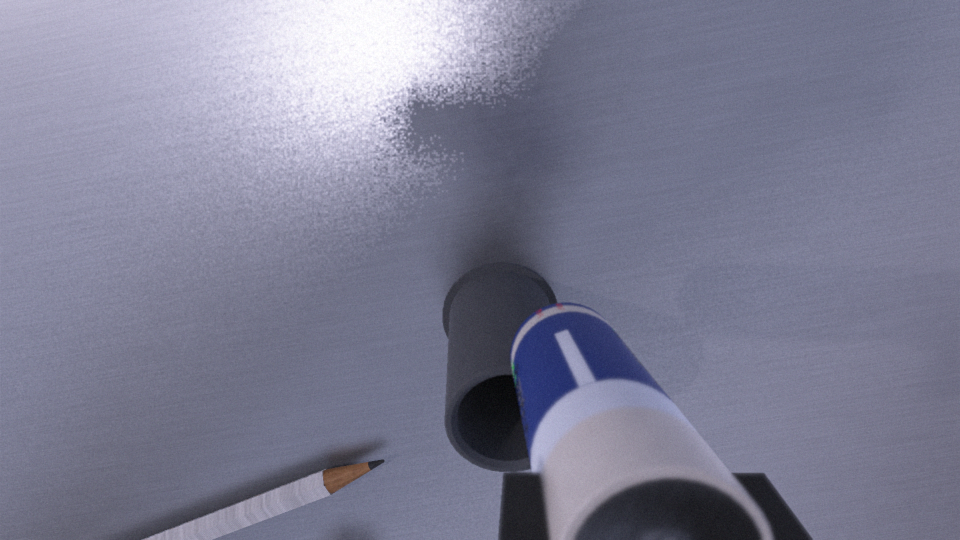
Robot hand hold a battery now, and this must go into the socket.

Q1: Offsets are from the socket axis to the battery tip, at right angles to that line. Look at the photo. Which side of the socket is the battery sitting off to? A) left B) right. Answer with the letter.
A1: B

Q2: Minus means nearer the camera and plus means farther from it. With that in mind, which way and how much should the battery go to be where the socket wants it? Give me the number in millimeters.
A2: +17.7 mm

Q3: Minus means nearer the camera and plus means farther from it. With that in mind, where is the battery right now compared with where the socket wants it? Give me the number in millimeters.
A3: -17.7 mm

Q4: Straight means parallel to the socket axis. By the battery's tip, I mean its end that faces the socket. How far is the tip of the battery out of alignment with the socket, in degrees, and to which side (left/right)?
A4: 2 degrees, left

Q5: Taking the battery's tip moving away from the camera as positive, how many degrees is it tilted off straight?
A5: 15°
